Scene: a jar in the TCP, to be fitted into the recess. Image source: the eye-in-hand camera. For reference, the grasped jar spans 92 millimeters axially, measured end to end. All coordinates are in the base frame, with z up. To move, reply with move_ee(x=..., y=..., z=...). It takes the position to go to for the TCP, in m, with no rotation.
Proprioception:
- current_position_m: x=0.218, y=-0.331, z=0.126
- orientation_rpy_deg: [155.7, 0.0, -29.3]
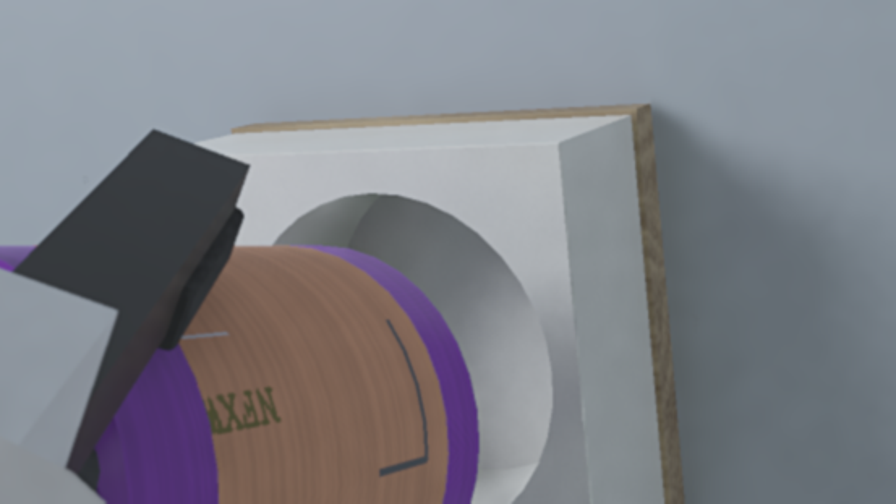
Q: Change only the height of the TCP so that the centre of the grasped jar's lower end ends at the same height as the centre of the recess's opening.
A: move_ee(x=0.218, y=-0.331, z=0.095)
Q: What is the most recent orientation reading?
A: [155.7, 0.0, -29.3]
